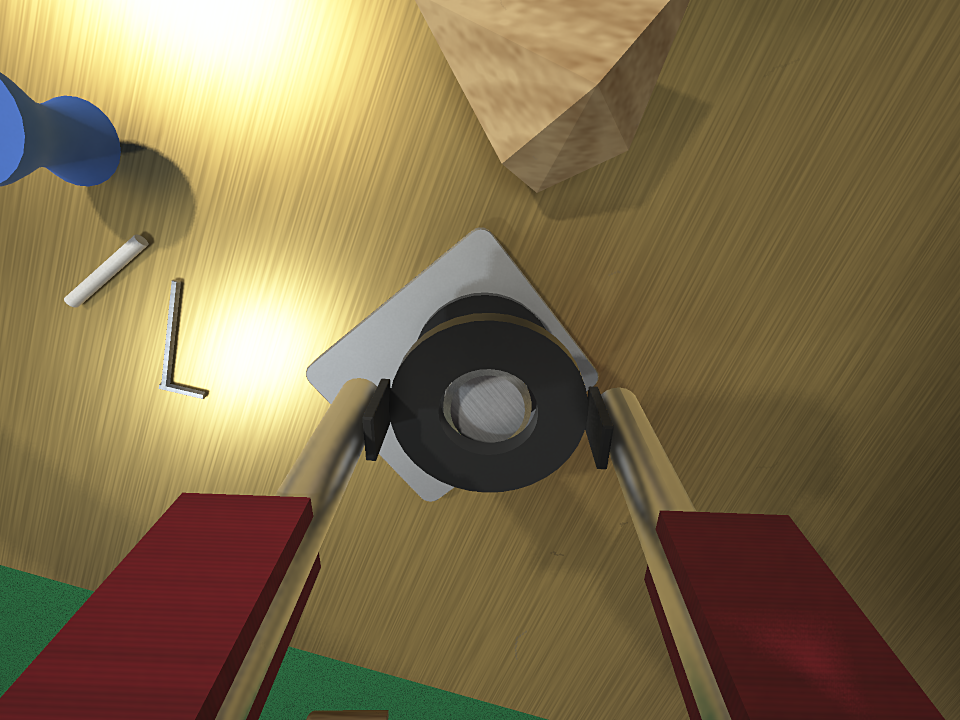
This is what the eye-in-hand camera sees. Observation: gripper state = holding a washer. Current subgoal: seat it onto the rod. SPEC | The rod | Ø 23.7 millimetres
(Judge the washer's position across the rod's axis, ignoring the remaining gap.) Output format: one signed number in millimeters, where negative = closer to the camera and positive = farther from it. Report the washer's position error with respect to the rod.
-3.8
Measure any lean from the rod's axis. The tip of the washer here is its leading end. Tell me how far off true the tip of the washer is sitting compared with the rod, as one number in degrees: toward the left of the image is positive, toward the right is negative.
-3°
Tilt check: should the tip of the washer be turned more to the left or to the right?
left
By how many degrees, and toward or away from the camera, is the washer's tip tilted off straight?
8 degrees, toward the camera.
